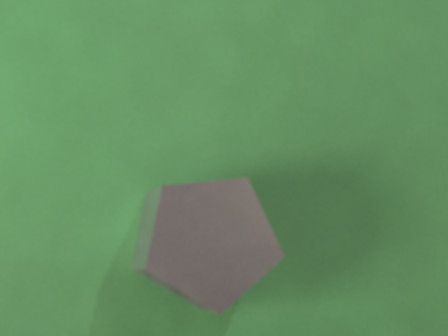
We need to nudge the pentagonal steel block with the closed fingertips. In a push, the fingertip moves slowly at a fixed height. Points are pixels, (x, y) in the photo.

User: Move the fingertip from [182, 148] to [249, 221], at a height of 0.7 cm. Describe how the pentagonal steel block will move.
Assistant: It slides, and turns clockwise by about 45° (seen from above).
